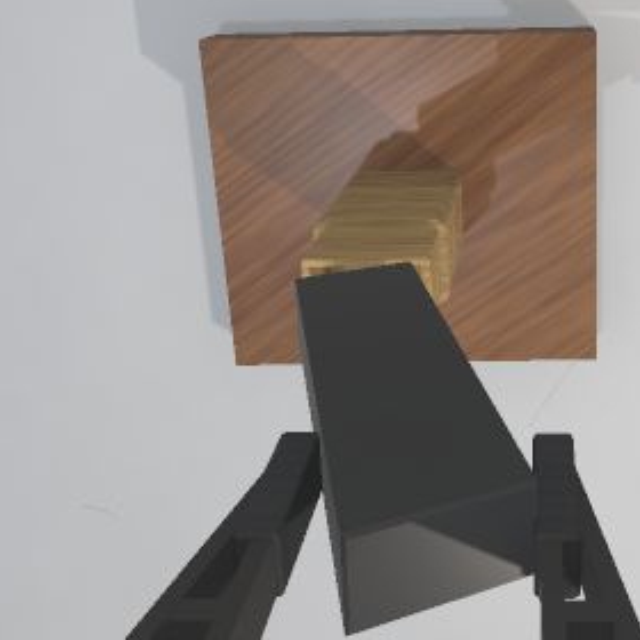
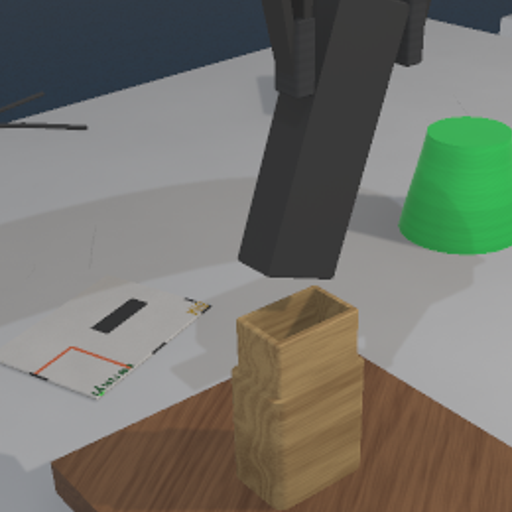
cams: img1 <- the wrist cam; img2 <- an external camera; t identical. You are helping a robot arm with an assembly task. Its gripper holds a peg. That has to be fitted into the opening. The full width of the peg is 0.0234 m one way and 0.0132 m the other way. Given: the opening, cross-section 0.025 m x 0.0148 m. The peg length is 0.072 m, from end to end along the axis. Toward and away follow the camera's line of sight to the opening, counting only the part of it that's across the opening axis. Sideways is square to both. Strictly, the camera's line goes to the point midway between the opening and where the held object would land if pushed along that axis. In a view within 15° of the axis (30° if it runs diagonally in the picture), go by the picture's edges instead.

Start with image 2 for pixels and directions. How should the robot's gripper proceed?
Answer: Tilt the peg's back end 15° to the left and 16° toward the viewer, pivoting on its tip. Shift the peg 3 mm to the right and 4 mm toward the viewer. Then push it straight in.
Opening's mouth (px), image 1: [367, 296]
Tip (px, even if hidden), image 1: [355, 298]
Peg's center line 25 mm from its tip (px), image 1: [376, 358]
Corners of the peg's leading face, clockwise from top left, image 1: [297, 279], [407, 263], [409, 316], [301, 335]
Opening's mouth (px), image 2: [297, 313]
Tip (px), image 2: [285, 270]
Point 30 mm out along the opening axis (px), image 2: [297, 211]
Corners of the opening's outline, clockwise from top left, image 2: [244, 318], [314, 288], [350, 308], [279, 341]
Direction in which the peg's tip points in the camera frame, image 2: [-0.23, 0.92, 0.32]
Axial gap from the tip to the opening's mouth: 11 mm
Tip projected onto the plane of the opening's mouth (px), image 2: [285, 305]
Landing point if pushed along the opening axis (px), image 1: [366, 274]
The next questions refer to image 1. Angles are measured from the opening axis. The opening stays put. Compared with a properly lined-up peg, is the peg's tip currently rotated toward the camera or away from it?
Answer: The tip is rotated 12° away from the camera.
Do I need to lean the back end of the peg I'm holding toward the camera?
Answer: No.
